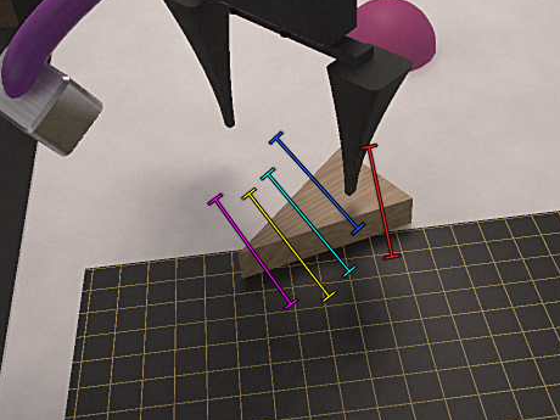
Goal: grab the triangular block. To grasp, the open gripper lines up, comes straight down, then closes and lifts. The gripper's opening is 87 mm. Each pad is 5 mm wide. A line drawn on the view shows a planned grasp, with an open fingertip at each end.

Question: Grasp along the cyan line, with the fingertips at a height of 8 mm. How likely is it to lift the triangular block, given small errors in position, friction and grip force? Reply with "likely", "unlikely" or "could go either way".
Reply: likely
